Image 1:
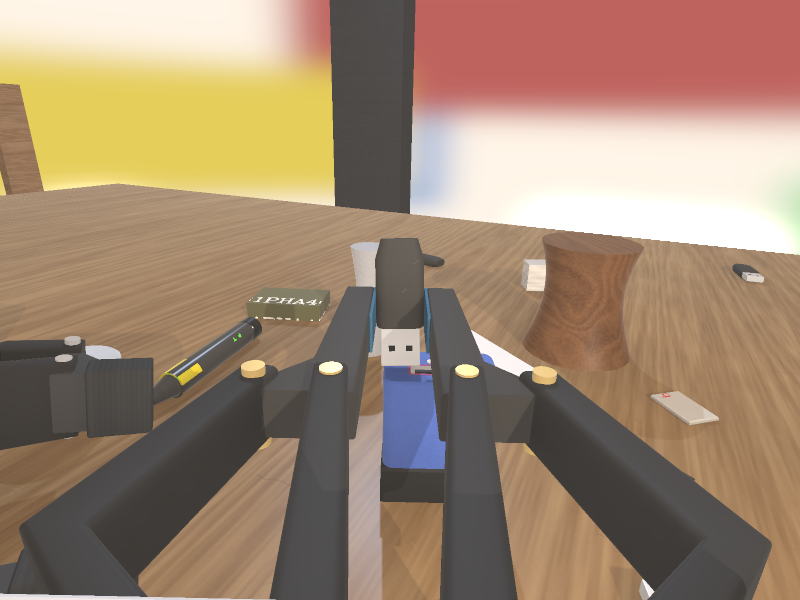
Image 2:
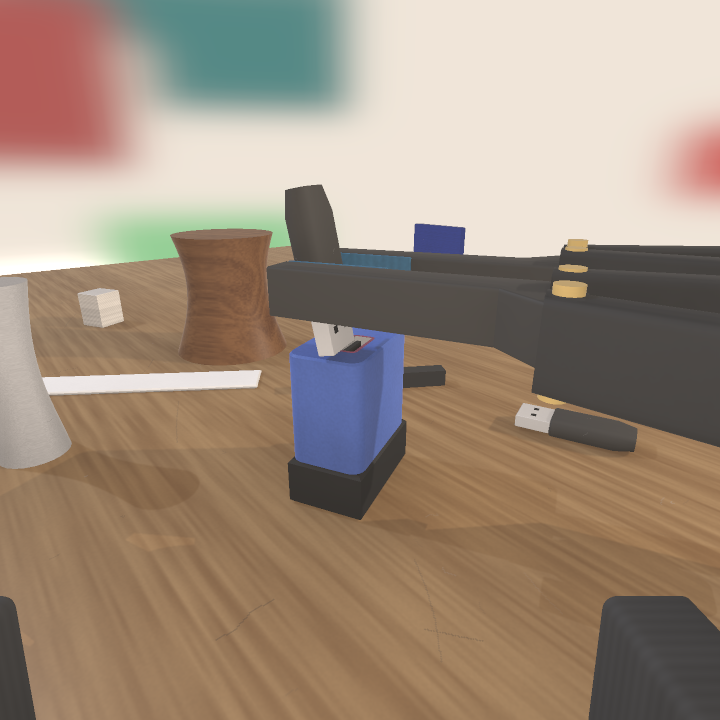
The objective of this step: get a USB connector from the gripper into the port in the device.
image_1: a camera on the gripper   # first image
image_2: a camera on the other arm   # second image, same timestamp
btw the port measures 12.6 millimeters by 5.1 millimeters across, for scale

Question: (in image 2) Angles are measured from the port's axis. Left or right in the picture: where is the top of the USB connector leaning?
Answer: Left

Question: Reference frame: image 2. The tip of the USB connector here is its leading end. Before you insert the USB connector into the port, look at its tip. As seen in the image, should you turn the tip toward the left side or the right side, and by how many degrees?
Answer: The left side, 10 degrees

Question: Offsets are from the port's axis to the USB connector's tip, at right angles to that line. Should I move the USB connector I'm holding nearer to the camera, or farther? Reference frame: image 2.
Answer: I should move it farther.

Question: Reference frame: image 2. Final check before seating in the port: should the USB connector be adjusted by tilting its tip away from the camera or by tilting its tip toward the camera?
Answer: It should be adjusted by tilting its tip 3° away from the camera.

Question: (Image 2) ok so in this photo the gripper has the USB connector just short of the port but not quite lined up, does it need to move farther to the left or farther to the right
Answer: farther to the right

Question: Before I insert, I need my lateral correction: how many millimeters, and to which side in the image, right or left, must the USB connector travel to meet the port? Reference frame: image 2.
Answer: 4.5 mm, right

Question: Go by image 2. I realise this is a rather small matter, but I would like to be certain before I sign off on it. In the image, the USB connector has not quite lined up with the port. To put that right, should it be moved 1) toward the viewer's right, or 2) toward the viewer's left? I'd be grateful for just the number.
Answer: 1
